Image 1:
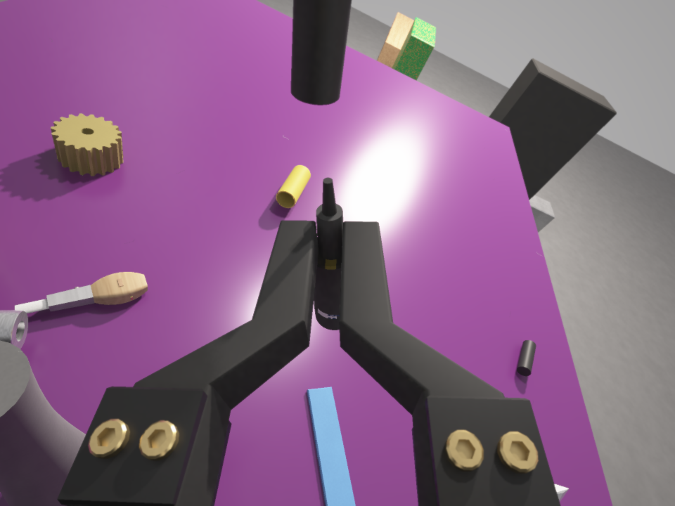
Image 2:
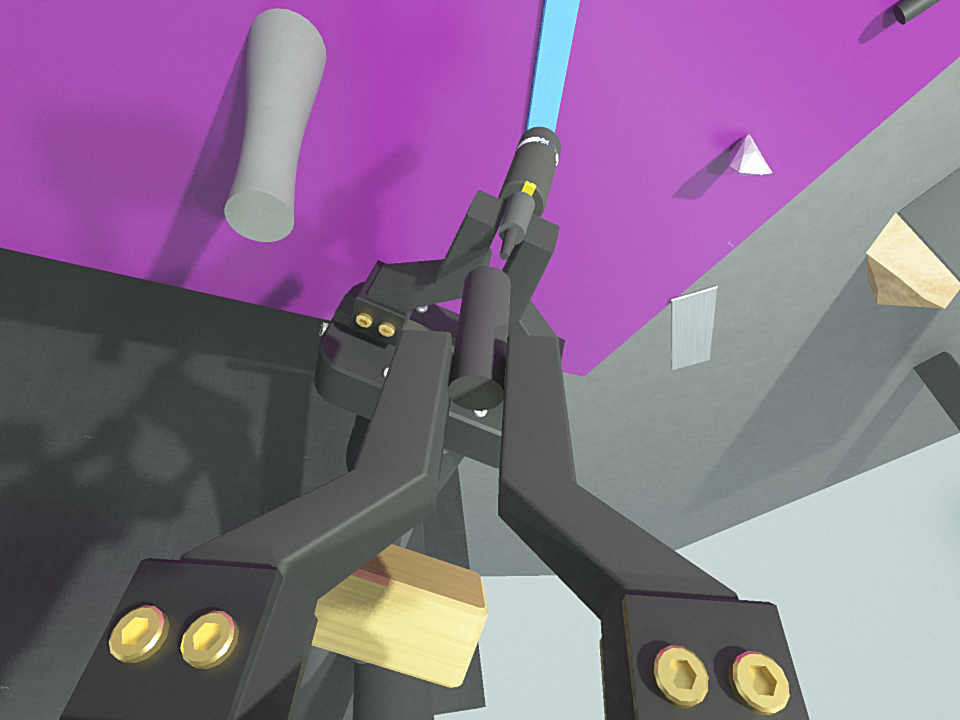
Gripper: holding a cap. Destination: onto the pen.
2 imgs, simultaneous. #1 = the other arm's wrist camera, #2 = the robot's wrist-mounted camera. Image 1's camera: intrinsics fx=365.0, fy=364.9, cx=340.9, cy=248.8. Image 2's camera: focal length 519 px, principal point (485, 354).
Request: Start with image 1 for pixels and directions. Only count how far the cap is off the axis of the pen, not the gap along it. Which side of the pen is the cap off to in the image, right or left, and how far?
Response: Left, 1.6 mm

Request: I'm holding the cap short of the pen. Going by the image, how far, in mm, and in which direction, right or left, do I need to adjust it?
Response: 1.6 mm, right

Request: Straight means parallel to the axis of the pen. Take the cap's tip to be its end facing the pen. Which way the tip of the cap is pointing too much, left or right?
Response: It points too much to the left.

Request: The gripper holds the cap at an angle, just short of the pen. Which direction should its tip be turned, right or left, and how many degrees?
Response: Right, 8 degrees

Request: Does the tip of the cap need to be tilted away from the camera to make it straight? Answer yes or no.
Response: yes

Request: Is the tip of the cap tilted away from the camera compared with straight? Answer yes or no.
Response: no

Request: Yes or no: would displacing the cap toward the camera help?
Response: Yes
